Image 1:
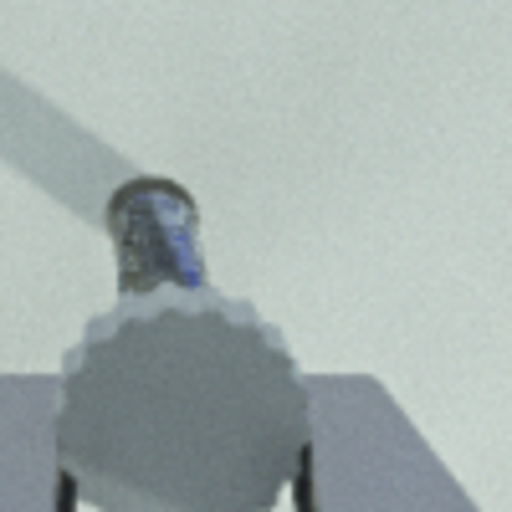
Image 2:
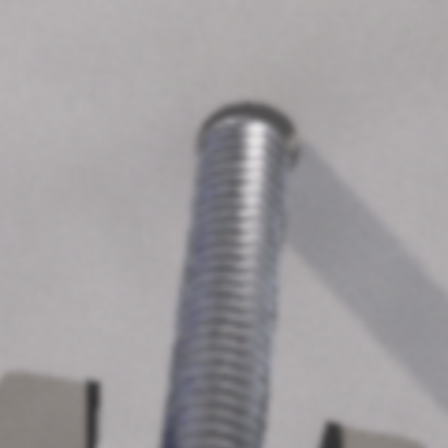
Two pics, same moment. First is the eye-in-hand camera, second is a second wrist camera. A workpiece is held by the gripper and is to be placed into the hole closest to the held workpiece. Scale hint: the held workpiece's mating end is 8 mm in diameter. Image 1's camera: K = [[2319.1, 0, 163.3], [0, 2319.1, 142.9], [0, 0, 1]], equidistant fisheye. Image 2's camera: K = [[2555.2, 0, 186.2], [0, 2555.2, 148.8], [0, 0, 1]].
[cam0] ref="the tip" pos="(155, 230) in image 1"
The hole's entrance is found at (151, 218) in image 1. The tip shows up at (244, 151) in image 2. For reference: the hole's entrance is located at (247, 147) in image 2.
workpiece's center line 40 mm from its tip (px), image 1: (176, 380)
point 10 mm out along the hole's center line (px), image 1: (152, 267)
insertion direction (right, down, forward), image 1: [-0.01, -0.42, 0.91]
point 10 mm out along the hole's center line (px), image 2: (247, 210)
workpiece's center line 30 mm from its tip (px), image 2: (216, 409)
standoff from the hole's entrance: 1.6 mm
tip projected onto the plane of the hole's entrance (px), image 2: (244, 141)
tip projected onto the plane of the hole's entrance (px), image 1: (155, 223)

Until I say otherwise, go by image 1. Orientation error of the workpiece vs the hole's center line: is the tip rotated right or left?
left

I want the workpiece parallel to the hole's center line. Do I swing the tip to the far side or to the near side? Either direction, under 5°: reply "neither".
near side

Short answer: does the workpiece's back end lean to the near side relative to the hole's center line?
yes

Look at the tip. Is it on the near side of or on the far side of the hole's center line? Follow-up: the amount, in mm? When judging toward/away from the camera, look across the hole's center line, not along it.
far side, 0.5 mm

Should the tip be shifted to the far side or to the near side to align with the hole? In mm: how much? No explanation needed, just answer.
near side, 0.5 mm
